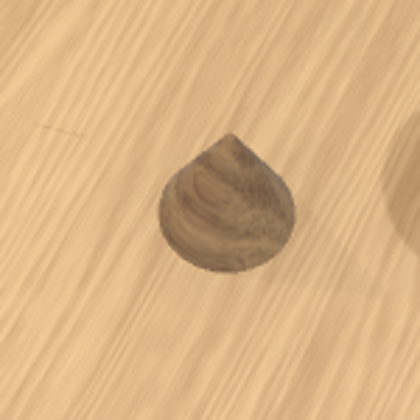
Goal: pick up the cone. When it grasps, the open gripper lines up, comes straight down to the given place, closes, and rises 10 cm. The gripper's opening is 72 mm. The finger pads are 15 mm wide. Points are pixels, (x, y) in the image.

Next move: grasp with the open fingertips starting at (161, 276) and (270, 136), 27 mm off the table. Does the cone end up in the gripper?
Yes.
